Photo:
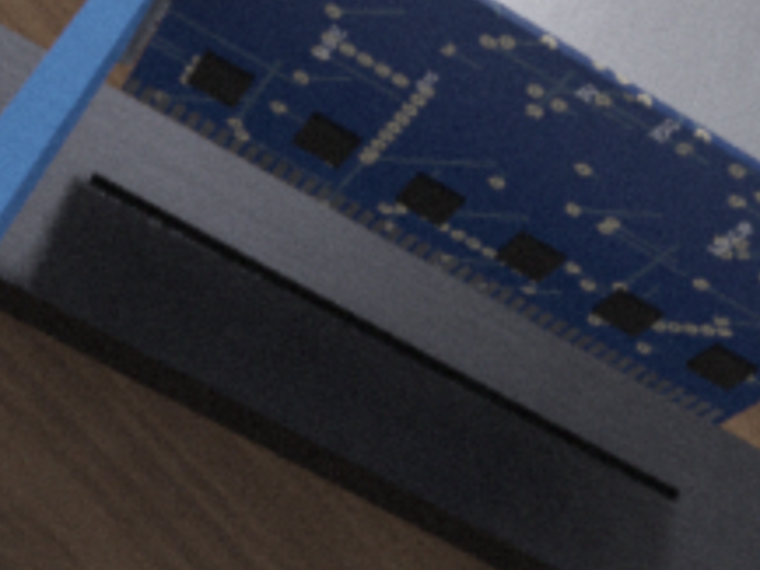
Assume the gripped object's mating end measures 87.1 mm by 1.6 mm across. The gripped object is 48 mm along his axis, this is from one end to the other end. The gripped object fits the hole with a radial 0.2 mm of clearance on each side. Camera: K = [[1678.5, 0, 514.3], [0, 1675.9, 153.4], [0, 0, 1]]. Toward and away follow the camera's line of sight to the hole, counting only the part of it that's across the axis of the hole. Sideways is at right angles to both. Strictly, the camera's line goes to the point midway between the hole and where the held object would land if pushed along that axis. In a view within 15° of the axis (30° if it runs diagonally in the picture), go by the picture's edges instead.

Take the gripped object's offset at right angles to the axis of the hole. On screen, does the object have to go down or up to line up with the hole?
Down
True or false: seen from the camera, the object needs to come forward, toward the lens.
True
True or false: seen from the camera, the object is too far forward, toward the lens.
False
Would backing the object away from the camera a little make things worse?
Yes
